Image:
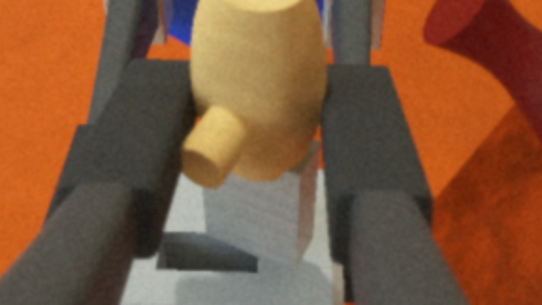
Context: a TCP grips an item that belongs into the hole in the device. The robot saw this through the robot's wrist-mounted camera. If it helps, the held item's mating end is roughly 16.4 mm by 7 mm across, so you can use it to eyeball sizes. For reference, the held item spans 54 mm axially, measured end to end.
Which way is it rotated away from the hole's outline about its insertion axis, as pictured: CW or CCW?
CW

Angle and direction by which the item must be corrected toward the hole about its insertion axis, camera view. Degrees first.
24° counterclockwise

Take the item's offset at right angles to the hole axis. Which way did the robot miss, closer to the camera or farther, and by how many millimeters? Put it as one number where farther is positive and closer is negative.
-1.1 mm

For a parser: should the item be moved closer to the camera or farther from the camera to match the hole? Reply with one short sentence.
It should be moved farther from the camera.

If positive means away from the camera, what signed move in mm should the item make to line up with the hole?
+1.1 mm

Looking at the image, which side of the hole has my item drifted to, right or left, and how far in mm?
Right, 8.6 mm

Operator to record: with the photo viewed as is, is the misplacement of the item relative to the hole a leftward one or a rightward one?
Rightward

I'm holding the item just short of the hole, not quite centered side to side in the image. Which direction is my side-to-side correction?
Leftward.

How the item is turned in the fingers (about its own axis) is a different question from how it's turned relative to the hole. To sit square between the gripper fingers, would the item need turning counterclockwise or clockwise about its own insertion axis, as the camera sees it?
Counterclockwise

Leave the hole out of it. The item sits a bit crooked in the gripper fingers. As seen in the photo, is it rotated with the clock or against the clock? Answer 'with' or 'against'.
with
